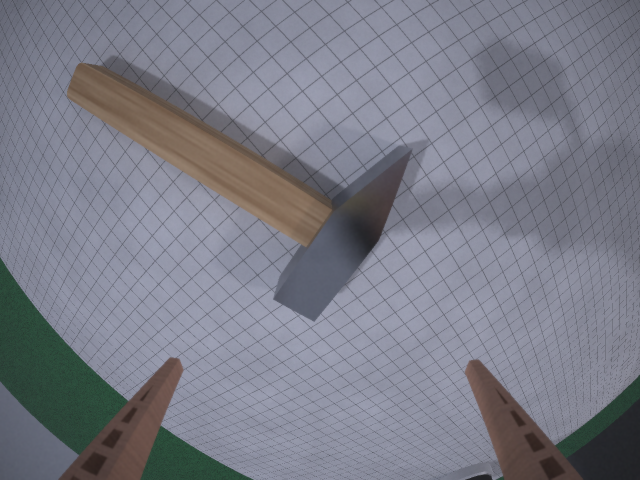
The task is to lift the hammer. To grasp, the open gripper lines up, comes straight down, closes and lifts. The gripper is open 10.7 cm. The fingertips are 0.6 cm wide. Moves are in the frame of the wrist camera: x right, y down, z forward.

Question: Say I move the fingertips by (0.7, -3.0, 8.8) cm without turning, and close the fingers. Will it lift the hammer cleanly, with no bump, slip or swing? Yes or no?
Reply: No

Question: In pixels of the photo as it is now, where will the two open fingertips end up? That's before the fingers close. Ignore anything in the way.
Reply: (248, 266) and (416, 267)

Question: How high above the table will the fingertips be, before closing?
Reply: 1.2 cm

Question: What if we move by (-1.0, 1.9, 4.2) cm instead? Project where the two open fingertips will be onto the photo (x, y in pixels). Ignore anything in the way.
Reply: (202, 364) and (409, 369)

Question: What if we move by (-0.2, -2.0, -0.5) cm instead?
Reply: (165, 315) and (474, 318)
